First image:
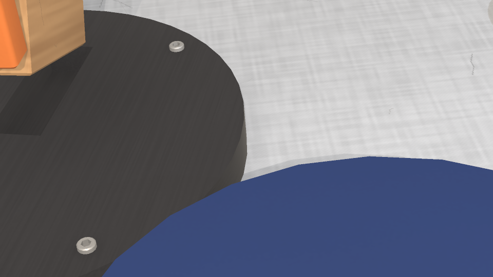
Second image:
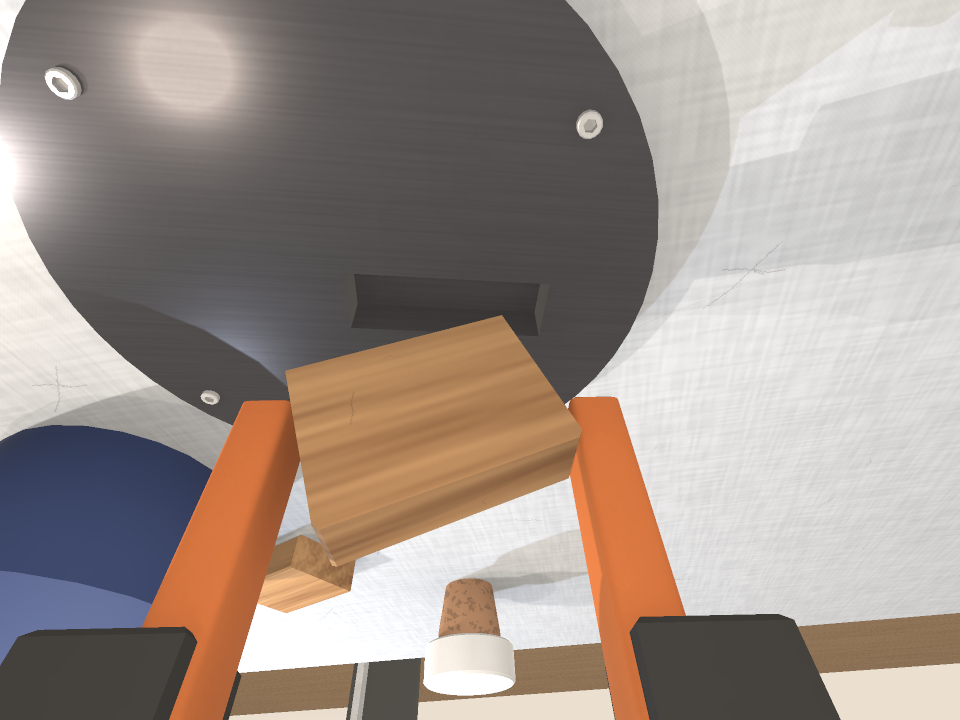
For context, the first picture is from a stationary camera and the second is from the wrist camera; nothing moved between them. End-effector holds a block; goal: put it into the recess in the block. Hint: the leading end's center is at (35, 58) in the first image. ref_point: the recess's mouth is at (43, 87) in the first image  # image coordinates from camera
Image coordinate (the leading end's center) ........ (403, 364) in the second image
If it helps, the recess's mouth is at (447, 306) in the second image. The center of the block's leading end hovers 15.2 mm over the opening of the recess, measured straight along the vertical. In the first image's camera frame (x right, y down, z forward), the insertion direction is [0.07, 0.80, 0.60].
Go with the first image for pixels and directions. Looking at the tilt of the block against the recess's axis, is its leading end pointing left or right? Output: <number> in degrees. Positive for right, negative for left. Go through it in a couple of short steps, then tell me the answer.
Leading end at (35, 58)
10 mm back along its center line: (32, 21)
If it were straight, that would be at (26, 26)
The difference has a component of 6.3 px right
At about 3.88 px/mm, that's 6.3 / 3.88 = 1.6 mm
Its tail end leans asin(1.6 / 10) = 9° that way, so its leading end points left
=> -9
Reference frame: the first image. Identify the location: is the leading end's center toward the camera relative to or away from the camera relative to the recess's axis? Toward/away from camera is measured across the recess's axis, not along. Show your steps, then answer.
The first image: leading end at (35, 58), recess at (43, 87)
The second image: leading end at (403, 364), recess at (447, 306)
Let g be the gap along the axis, d the offset away from the first image's camera, and s the offset to the right in the first image
s ≈ -0.3 mm
In the first image it looks 7.8 mm out along the axis: 0.85 g + 0.52 d = 7.8
In the second image it looks -8.7 mm across the axis (right is positive): 0.88 d + 0.47 s = -8.7
Solving: g = 15.1 mm, d = -9.7 mm
=> Toward
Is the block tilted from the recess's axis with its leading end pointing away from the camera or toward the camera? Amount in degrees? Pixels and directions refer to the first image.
Toward, 19°
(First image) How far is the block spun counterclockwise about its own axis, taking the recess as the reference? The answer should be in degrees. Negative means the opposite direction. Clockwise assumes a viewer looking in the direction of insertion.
+4
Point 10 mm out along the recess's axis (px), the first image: (36, 57)
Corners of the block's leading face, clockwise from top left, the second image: (290, 369), (496, 316), (494, 359), (306, 413)
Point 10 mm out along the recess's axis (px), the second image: (445, 335)
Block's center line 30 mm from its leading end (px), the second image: (452, 479)
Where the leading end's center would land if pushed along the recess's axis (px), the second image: (409, 319)
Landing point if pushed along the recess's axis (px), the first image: (46, 105)
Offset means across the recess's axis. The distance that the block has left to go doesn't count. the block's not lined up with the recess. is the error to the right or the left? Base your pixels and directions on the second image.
to the left
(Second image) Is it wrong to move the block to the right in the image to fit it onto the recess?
No
